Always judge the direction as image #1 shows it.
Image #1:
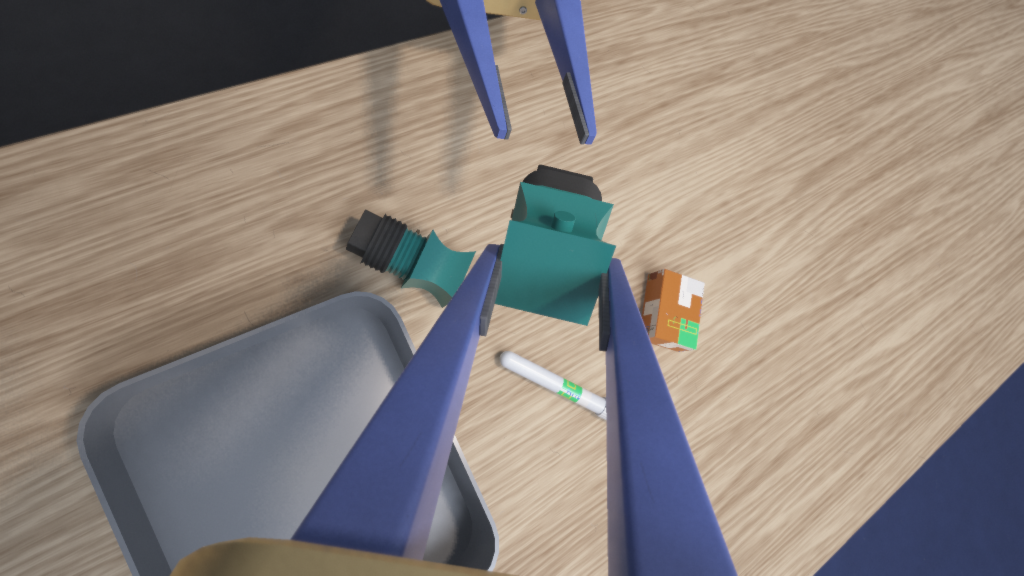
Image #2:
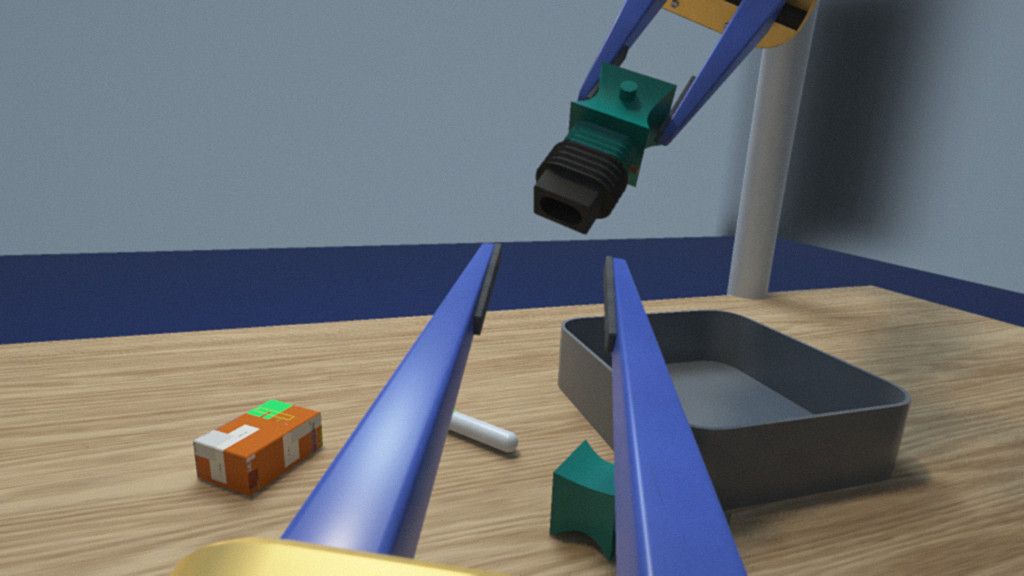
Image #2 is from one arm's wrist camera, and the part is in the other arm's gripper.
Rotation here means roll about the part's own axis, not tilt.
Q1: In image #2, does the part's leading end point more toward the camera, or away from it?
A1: toward

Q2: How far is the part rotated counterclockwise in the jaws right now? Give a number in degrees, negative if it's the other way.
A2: -8

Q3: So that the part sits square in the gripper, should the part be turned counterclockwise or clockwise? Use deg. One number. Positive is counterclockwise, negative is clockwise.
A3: 8
